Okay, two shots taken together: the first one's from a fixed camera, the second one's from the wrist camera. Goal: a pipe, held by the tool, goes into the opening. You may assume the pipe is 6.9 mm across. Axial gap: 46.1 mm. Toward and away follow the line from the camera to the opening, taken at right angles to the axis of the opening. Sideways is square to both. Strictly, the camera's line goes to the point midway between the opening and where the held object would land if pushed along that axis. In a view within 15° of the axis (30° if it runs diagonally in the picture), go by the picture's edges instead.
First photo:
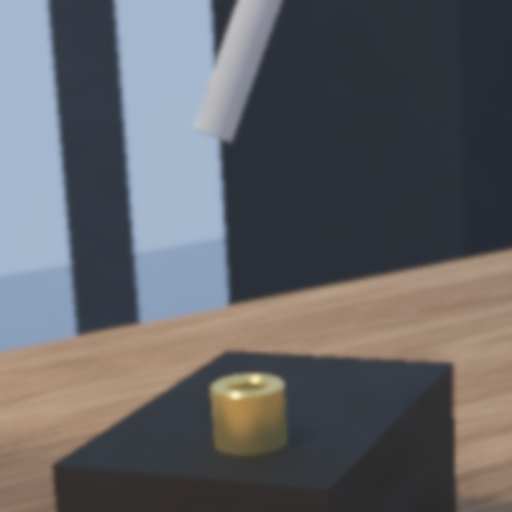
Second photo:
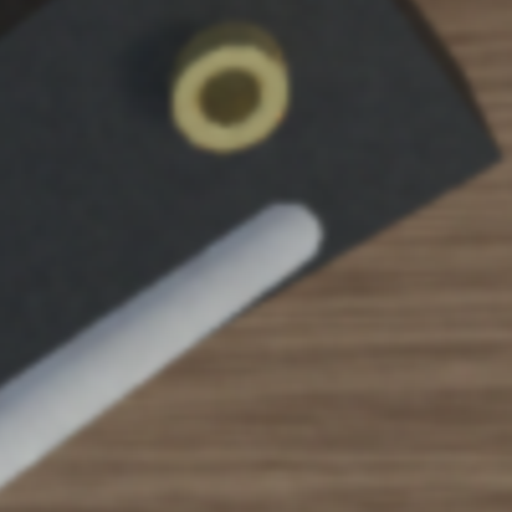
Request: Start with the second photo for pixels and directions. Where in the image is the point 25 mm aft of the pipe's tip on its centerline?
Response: (186, 304)
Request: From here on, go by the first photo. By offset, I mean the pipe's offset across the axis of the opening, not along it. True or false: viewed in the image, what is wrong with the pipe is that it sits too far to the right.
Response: False
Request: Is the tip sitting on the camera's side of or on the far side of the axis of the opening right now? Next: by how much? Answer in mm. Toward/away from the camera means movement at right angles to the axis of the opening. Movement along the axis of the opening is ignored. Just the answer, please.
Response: 2 mm to the camera's side
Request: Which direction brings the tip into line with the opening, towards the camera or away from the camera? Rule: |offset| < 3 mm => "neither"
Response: neither
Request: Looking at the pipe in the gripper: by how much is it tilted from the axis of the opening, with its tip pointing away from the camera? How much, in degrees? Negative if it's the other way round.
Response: -9
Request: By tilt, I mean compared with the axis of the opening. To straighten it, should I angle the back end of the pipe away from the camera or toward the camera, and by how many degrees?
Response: Toward the camera, 9 degrees
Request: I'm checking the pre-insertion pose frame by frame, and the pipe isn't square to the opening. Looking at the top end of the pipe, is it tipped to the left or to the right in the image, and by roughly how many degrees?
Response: To the right, about 23°
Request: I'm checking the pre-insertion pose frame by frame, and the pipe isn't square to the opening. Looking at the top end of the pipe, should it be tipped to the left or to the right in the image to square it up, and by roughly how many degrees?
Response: To the left, about 23°
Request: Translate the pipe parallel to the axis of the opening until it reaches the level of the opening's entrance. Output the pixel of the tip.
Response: (227, 388)
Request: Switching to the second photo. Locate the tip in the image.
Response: (286, 234)
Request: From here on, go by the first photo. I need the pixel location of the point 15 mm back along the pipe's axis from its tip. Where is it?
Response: (241, 53)
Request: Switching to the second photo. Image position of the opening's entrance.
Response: (229, 100)
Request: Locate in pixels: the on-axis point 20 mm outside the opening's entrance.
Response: (235, 152)
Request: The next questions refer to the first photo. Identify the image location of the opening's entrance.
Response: (247, 384)
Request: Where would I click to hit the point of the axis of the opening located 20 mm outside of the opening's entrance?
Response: (241, 277)
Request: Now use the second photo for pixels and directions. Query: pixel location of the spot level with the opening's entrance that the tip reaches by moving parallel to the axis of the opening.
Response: (264, 101)
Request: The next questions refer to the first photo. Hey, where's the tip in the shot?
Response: (212, 135)
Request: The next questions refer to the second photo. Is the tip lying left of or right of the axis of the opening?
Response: Right
